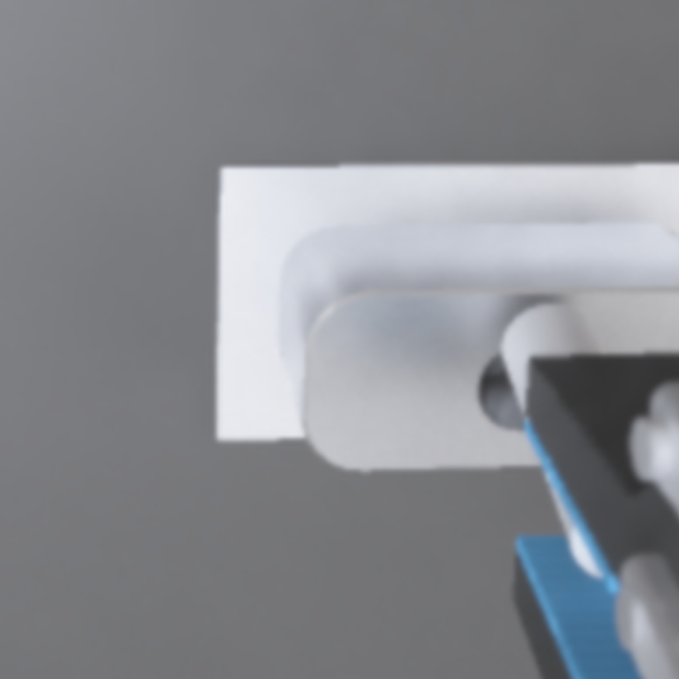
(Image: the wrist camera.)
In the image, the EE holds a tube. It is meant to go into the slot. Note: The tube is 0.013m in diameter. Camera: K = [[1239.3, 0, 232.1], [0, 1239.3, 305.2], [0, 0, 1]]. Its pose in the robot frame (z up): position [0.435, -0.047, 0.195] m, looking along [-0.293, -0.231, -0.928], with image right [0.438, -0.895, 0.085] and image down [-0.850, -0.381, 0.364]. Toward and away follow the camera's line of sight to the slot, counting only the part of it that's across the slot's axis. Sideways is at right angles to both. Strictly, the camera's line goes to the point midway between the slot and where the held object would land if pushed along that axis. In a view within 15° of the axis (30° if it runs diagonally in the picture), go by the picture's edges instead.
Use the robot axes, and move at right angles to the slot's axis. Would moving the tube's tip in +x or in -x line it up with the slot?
-x

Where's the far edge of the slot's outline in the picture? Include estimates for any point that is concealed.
[552, 420]

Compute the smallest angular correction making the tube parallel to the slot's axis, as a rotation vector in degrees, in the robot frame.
[2, 8, 0]

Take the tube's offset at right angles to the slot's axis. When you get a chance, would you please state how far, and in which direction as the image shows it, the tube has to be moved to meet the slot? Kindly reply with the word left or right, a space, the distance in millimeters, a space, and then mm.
left 6 mm

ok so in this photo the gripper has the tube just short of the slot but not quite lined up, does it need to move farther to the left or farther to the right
farther to the left

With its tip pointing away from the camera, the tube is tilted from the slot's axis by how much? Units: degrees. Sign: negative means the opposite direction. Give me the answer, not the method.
-2

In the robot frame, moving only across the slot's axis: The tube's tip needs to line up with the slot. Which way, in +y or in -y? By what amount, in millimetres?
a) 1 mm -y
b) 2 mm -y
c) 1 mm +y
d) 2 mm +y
b

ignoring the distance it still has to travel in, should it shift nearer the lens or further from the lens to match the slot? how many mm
further from the lens, 6 mm

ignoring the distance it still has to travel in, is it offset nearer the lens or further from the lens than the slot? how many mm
nearer the lens, 6 mm

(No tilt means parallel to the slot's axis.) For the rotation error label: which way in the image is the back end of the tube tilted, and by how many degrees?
Left, 8°

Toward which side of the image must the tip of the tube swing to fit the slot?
Left

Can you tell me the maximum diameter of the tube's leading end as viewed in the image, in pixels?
84 px

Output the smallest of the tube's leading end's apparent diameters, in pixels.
70 px

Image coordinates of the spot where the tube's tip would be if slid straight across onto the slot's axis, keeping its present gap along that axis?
[531, 394]

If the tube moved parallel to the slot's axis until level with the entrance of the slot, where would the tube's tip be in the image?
[541, 334]

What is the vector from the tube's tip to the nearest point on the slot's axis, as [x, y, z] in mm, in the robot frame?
[-8.1, -2.4, 0.0]

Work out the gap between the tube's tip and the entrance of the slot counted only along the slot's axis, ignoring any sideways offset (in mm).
3 mm

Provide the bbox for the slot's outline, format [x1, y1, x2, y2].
[477, 341, 575, 431]

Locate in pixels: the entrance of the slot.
[526, 386]
